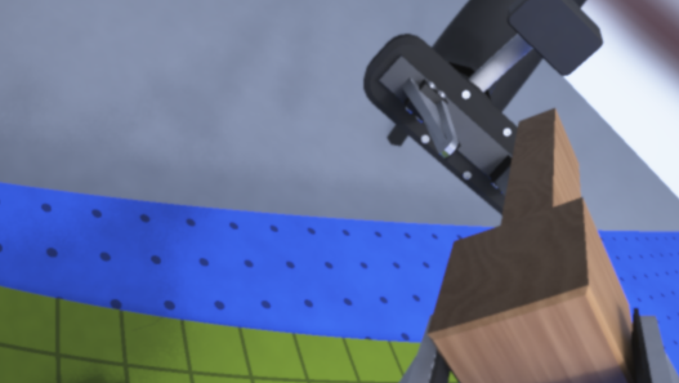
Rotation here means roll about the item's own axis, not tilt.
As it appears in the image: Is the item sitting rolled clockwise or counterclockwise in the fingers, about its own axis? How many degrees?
Counterclockwise, 21.6 degrees

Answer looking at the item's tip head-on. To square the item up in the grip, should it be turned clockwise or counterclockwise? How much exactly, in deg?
Counterclockwise, 21.6 degrees

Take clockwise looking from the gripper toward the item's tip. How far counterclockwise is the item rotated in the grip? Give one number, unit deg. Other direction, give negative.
21.6
